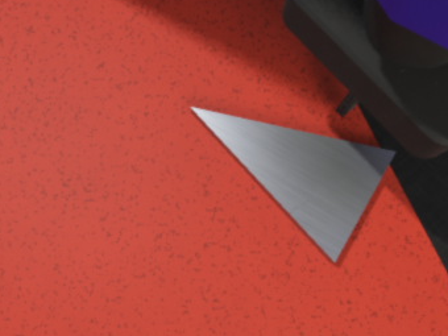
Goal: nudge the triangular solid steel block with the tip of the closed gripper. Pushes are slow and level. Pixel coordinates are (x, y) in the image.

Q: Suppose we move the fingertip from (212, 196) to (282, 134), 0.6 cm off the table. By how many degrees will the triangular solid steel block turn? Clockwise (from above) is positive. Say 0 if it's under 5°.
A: 33
